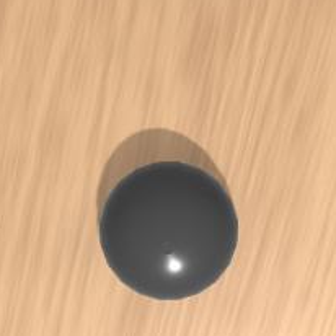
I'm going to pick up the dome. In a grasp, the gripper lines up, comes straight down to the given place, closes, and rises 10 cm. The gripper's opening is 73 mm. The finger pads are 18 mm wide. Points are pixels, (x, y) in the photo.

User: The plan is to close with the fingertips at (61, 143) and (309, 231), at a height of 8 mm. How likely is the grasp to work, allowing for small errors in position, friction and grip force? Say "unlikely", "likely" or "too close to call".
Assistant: too close to call
